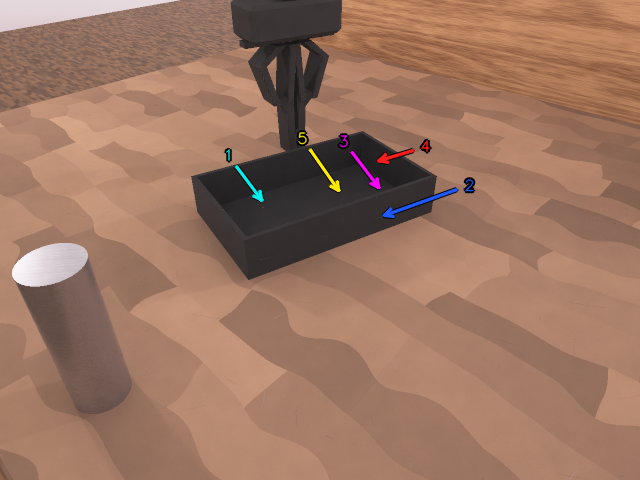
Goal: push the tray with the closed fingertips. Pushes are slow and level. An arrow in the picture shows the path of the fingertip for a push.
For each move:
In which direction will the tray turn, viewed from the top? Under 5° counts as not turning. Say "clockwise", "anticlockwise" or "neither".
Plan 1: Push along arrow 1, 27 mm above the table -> anticlockwise
